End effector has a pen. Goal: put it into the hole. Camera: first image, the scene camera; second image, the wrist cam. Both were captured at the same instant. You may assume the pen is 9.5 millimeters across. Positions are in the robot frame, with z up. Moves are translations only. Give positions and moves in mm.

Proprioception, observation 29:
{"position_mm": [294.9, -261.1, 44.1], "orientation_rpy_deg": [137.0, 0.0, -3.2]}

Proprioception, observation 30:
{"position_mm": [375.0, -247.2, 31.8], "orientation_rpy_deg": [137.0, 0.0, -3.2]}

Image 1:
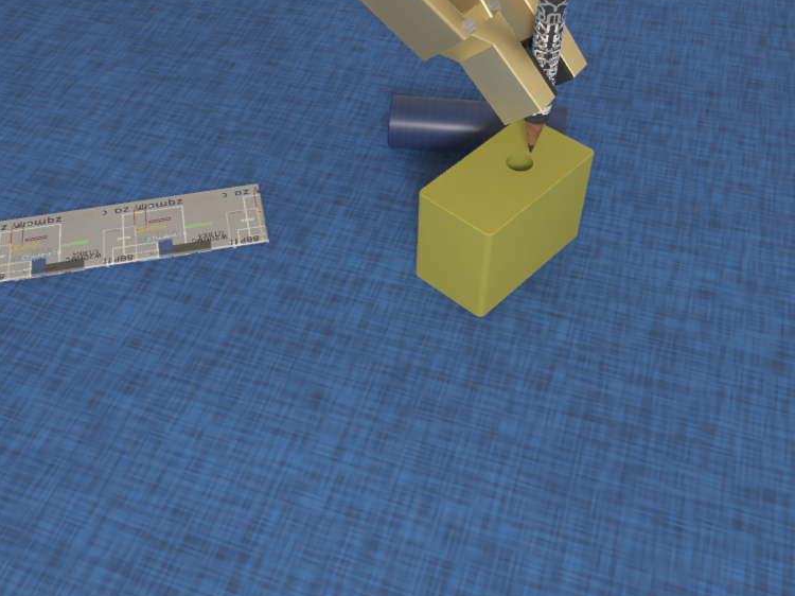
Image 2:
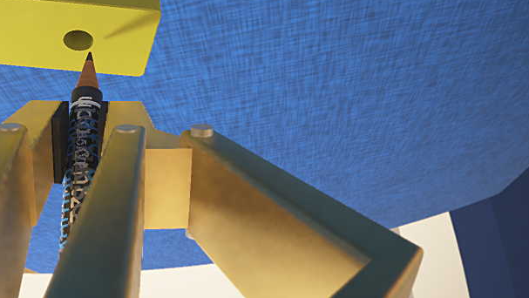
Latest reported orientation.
[137.0, 0.0, -3.2]

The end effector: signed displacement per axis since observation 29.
[80.1, 13.9, -12.3]
